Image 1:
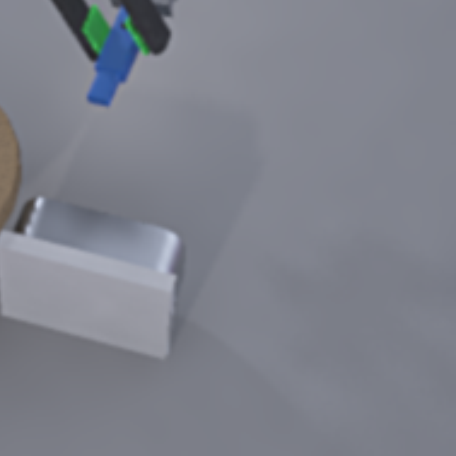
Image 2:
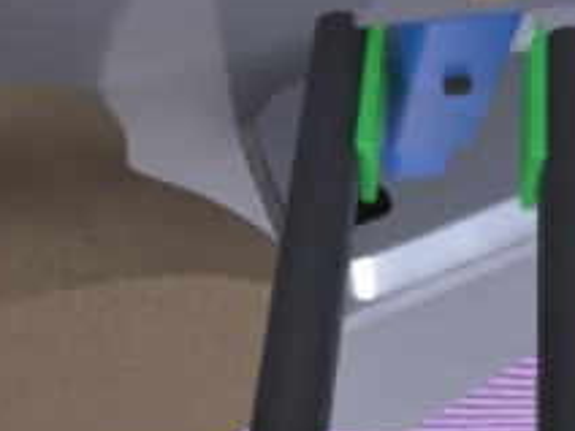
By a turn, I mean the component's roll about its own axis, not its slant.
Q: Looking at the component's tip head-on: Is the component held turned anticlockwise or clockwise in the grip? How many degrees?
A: 16° clockwise

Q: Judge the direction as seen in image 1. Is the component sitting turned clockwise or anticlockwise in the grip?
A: Clockwise

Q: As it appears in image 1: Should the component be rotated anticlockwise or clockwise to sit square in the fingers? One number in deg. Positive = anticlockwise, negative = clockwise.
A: 16
